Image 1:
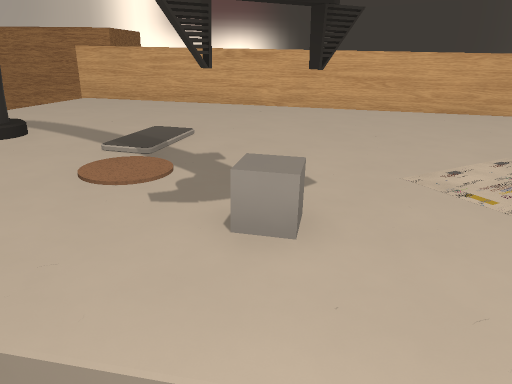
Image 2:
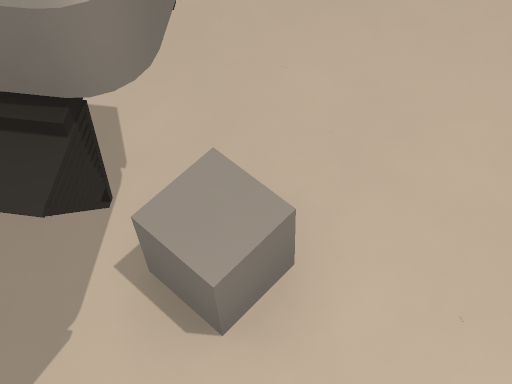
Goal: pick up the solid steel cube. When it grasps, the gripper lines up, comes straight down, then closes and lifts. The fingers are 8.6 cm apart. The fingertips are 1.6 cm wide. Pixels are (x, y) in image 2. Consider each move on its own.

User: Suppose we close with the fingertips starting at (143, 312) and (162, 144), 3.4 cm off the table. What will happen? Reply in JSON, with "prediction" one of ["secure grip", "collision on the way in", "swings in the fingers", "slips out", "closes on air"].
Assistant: {"prediction": "slips out"}

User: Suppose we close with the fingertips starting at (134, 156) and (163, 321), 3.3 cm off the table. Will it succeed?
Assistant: No.

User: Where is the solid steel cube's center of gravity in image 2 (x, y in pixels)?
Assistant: (217, 241)

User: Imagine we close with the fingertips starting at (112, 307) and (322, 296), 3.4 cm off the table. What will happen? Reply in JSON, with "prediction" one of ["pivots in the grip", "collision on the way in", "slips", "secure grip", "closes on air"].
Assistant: {"prediction": "slips"}

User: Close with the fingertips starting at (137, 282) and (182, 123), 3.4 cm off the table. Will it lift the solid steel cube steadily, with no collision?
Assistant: No

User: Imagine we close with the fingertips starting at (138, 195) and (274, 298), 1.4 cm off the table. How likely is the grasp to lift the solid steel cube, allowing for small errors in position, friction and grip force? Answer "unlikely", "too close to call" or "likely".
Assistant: likely

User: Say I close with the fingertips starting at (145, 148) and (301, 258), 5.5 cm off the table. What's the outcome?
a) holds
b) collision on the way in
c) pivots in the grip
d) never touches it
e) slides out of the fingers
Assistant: d

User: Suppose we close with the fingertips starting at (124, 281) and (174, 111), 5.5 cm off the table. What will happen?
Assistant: The fingers miss it, and close on air.
